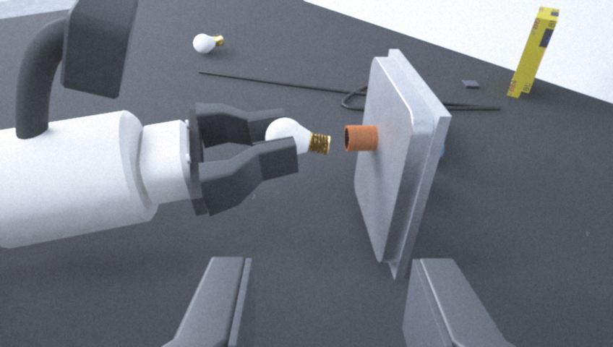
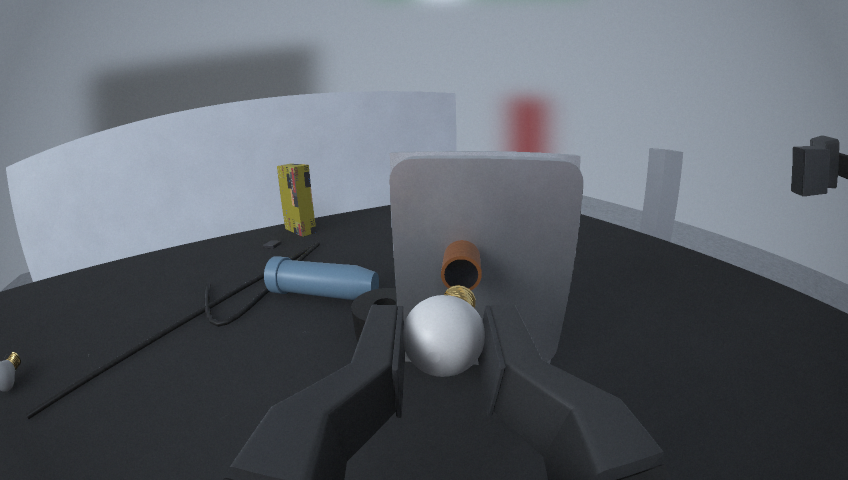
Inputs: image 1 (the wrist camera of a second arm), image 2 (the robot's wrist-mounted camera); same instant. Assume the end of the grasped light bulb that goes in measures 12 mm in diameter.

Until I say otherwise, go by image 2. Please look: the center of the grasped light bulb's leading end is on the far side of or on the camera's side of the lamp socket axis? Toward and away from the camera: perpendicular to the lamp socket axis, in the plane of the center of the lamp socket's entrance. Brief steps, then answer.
Image 2: leading end at (459, 300), lamp socket at (461, 274)
Image 1: leading end at (328, 145), lamp socket at (346, 138)
Let g be the gap along the axis, d the offset away from image 2's camera, and s the offset to the right in image 2
s ≈ -0.2 mm
In image 2 it looks 9.0 mm out along the axis: 0.44 g + 0.9 d = 9.0
In image 1 it looks 10.8 mm out along the axis: 0.98 g + 0.12 d - 0.18 s = 10.8
Solving: g = 10.4 mm, d = 4.9 mm
So: Far side
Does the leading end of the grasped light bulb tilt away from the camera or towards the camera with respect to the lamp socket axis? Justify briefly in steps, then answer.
Leading end at (459, 300)
30 mm back along its center line: (440, 343)
If it were straight, that would be at (456, 356)
The difference has a component of 11.3 px towards the camera
At about 2.84 px/mm, that's 11.3 / 2.84 = 4.0 mm
Its rear end leans asin(4.0 / 30) = 8° that way, so its leading end points away from the camera
So: Away
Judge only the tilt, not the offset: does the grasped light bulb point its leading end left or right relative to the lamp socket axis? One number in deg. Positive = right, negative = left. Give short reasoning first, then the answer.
Leading end at (459, 300)
30 mm back along its center line: (440, 343)
If it were straight, that would be at (456, 356)
The difference has a component of 16.5 px left
At about 3.74 px/mm, that's 16.5 / 3.74 = 4.4 mm
Its rear end leans asin(4.4 / 30) = 8° that way, so its leading end points right
So: 8
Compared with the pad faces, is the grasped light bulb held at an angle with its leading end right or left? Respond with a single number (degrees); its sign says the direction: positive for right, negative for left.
16
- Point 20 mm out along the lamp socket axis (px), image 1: (312, 139)
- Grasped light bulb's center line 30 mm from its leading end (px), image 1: (278, 136)
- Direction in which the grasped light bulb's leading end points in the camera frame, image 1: [0.98, 0.17, 0.08]
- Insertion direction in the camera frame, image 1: [0.99, -0.03, 0.12]
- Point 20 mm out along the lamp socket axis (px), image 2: (459, 302)
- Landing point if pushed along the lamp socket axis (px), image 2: (460, 286)
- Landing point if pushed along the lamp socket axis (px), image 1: (345, 145)
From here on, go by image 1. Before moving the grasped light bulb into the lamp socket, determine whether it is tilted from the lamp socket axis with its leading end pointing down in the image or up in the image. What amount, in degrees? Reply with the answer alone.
Down, 11°
